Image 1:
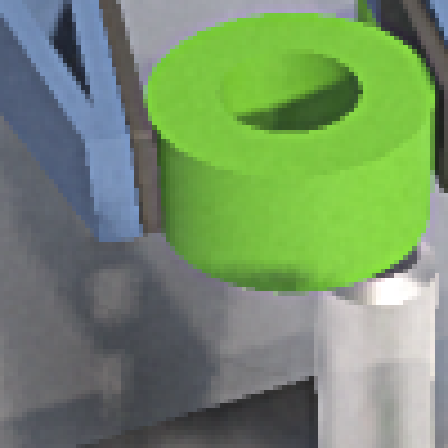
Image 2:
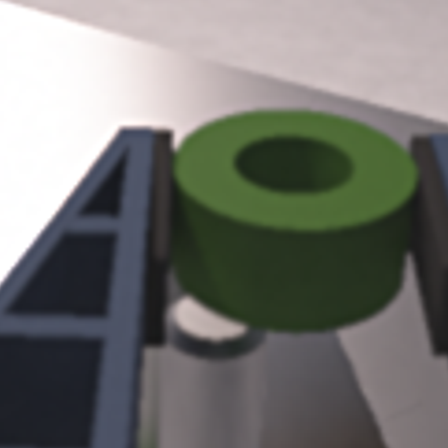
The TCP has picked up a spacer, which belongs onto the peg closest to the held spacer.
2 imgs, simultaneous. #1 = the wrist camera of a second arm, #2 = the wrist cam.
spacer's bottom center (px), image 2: [287, 265]
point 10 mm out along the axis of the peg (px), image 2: [216, 250]
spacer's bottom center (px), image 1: [294, 206]
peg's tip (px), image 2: [214, 314]
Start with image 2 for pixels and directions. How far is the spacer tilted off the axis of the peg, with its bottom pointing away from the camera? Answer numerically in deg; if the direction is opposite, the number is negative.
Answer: 0
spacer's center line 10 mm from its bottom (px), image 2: [291, 198]
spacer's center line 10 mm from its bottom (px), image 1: [291, 129]
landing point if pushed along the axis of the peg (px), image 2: [283, 315]
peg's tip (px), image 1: [374, 250]
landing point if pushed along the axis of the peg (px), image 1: [297, 263]
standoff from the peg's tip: 7.8 mm
